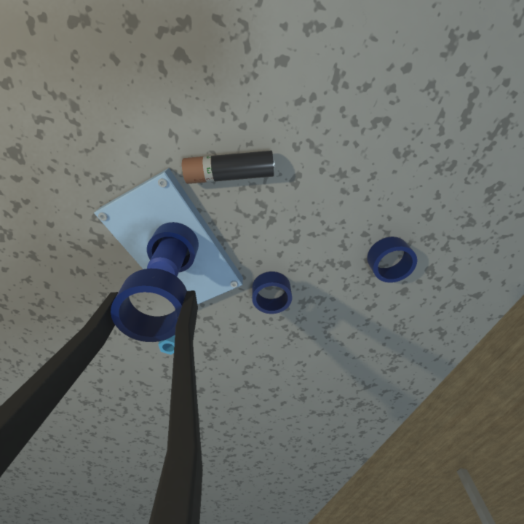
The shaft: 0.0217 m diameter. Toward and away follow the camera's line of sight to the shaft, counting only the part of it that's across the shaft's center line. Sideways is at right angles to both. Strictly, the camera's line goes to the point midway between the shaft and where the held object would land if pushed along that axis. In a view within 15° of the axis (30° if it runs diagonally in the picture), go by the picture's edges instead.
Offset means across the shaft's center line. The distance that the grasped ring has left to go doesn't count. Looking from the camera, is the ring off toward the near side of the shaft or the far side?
Near side
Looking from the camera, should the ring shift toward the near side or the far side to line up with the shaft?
Far side
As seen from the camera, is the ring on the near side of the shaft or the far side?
near
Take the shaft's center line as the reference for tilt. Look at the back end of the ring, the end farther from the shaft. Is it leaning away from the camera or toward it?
Toward it
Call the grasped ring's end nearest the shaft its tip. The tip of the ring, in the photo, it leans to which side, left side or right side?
left
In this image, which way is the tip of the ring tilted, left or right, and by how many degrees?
Left, 3 degrees
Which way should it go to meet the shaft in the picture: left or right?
Left
